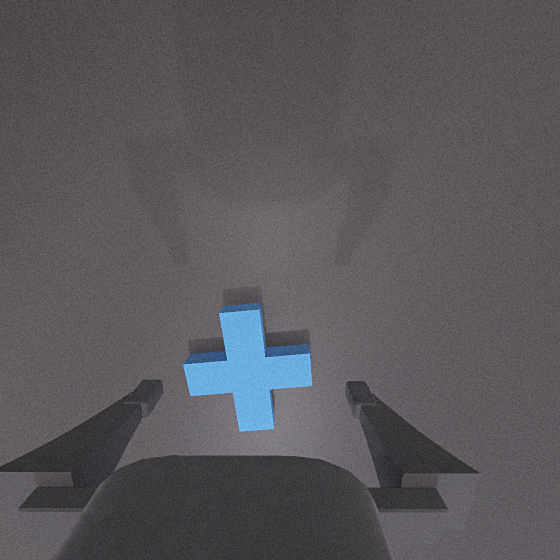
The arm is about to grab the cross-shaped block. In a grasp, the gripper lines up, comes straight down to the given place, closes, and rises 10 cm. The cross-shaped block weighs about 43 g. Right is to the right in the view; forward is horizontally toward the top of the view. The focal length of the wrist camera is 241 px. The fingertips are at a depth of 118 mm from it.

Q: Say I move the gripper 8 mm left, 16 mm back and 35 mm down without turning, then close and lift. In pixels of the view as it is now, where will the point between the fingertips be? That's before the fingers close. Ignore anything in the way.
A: [248, 370]

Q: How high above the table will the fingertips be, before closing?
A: 19 mm

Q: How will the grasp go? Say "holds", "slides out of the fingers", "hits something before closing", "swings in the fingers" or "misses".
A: misses
